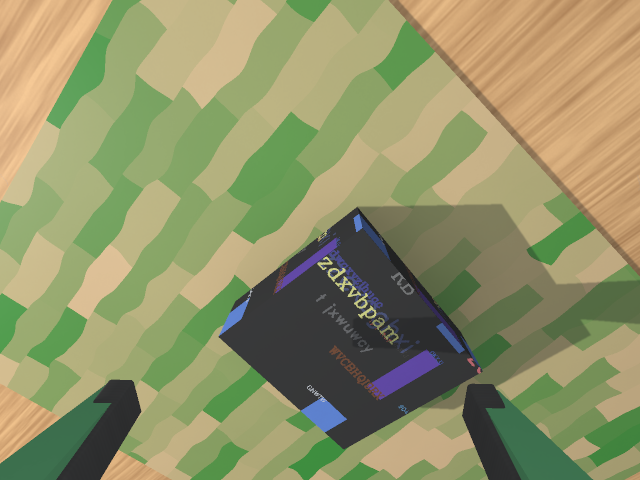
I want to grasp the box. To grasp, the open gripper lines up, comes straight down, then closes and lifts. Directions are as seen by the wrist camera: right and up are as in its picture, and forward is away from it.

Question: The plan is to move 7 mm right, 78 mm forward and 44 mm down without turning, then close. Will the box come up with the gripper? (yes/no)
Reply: no

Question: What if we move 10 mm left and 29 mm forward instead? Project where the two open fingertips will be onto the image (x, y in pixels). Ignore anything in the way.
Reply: (149, 363) and (407, 366)

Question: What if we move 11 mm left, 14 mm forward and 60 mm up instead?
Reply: (129, 212) and (417, 211)

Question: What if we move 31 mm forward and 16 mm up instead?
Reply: (177, 322) and (432, 324)

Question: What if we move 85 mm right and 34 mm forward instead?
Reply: (384, 360) and (639, 362)

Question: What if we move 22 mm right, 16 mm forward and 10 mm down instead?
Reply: (221, 404) and (508, 407)
